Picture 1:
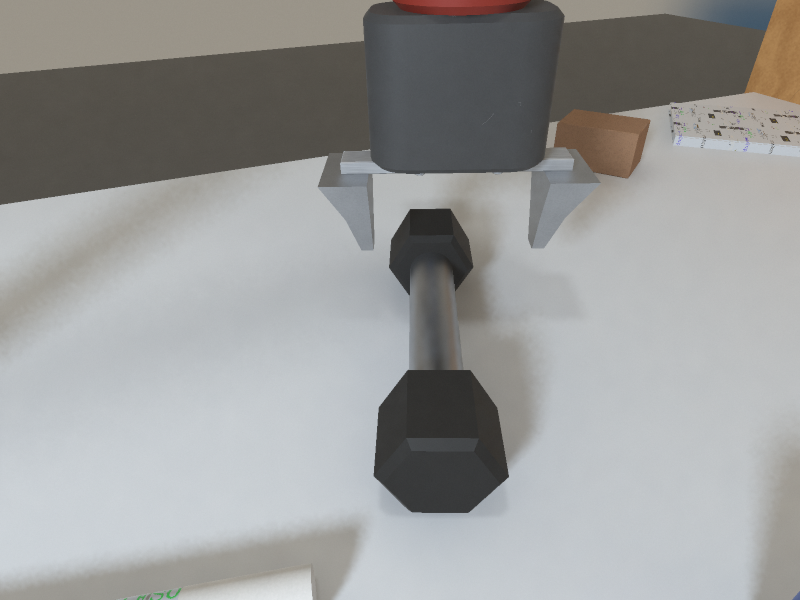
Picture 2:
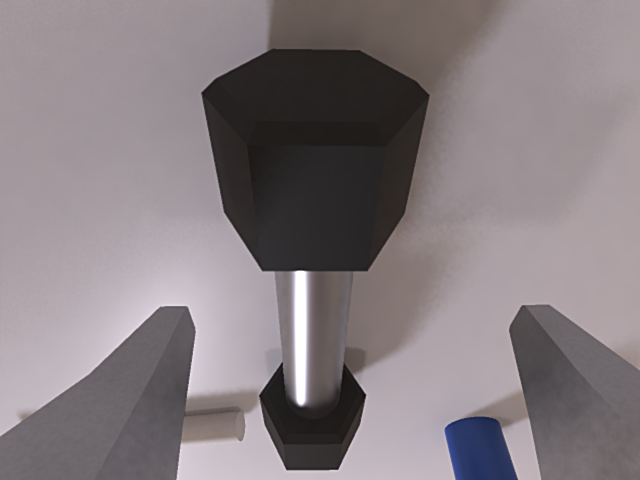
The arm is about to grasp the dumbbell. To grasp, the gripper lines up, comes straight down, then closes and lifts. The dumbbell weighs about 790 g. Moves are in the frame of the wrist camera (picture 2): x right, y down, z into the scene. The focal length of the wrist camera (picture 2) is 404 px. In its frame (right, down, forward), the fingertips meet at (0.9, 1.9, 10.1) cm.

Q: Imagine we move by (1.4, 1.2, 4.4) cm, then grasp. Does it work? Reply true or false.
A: true
